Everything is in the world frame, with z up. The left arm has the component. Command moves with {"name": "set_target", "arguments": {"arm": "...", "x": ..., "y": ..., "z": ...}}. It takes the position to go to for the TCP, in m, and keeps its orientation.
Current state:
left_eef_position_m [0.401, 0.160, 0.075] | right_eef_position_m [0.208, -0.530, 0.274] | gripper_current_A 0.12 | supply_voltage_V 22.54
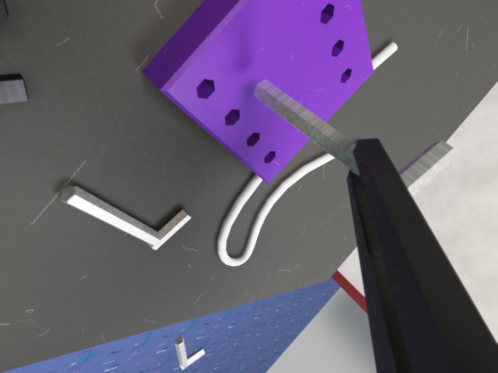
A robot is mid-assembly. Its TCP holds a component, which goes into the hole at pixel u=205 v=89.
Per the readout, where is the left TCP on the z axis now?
0.075 m
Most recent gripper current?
0.12 A
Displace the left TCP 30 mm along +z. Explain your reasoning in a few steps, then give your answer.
Now at [0.401, 0.160, 0.075]
Move by [0.000, 0.000, 0.030]
x: 0.401 + 0.000 = 0.401
y: 0.160 + 0.000 = 0.160
z: 0.075 + 0.030 = 0.105
Final answer: {"name": "set_target", "arguments": {"arm": "left", "x": 0.401, "y": 0.160, "z": 0.105}}
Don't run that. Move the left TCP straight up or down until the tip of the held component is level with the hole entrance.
{"name": "set_target", "arguments": {"arm": "left", "x": 0.401, "y": 0.160, "z": 0.065}}
